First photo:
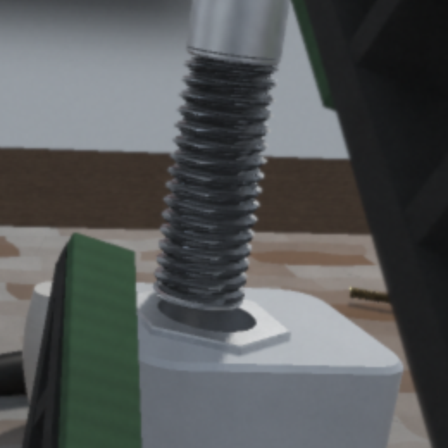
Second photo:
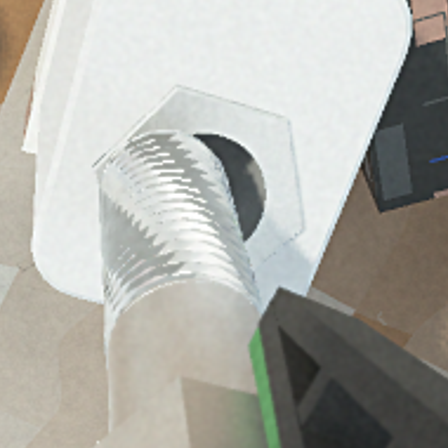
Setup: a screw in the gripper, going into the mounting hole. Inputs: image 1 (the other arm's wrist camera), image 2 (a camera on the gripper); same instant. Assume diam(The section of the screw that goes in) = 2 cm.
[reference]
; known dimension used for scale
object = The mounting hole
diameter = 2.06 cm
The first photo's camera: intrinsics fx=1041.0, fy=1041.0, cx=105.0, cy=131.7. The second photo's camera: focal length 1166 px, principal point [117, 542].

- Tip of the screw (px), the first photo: [197, 296]
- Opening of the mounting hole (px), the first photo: [206, 313]
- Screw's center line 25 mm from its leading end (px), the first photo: [214, 181]
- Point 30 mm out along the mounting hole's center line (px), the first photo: [231, 172]
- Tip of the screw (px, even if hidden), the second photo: [162, 191]
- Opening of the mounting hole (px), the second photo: [200, 200]
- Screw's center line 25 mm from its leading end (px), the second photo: [173, 259]
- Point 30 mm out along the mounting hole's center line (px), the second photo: [221, 280]
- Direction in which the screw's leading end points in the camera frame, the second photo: [-0.03, -0.61, 0.79]
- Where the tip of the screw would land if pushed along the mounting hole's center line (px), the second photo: [161, 188]
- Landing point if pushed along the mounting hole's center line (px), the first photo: [196, 302]
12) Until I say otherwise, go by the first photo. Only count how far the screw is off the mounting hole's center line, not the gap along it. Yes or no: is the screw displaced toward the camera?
No
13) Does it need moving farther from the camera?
No.
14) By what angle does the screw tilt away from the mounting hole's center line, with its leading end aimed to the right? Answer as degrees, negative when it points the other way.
+1
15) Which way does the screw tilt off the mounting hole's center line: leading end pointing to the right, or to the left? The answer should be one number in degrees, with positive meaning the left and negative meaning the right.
-1
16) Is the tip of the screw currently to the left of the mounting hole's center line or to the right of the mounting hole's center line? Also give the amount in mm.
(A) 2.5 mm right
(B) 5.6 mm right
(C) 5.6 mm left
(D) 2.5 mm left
D
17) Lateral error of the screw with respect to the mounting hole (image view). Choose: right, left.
Left
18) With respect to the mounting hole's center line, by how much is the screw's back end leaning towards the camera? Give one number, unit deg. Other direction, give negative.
0
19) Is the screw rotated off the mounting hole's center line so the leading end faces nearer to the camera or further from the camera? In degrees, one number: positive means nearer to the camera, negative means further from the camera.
0
